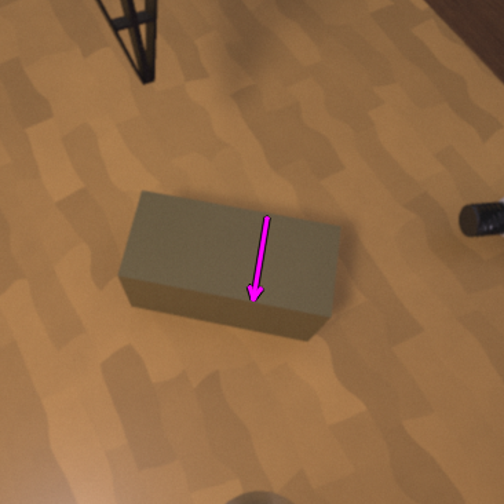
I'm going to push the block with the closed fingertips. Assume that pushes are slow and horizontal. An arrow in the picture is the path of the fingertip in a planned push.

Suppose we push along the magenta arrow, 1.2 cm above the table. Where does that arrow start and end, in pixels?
From [267, 218] to [253, 298]

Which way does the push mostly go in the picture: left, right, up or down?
down

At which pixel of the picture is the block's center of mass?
[228, 269]

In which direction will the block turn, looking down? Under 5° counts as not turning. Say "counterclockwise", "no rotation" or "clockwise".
clockwise
